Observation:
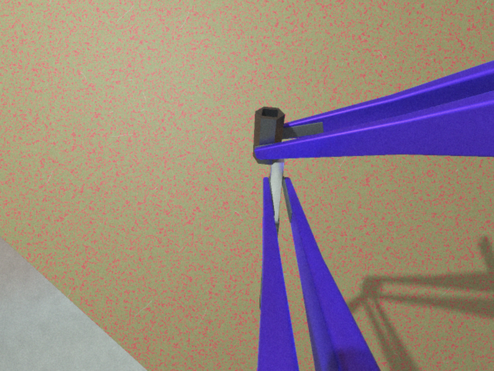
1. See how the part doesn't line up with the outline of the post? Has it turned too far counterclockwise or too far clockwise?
clockwise
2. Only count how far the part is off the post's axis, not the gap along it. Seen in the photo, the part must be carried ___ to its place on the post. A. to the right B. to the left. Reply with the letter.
A
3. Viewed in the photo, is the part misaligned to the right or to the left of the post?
Left
